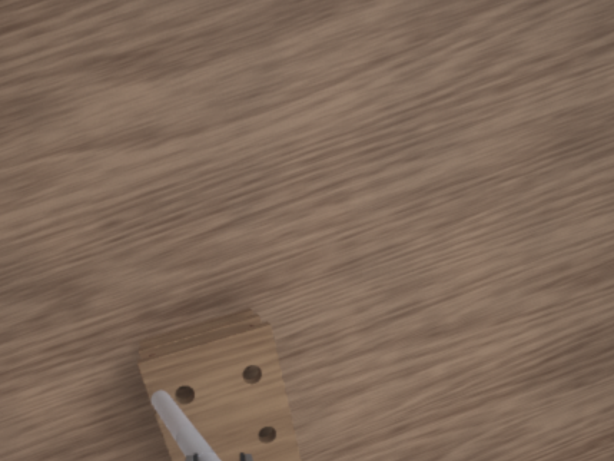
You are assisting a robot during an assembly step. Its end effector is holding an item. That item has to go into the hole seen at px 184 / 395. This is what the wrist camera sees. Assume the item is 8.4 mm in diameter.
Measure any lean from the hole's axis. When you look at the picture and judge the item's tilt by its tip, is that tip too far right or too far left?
The tip is too far left.
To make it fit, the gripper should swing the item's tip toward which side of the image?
Right
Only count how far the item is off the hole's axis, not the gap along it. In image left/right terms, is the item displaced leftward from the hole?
Yes
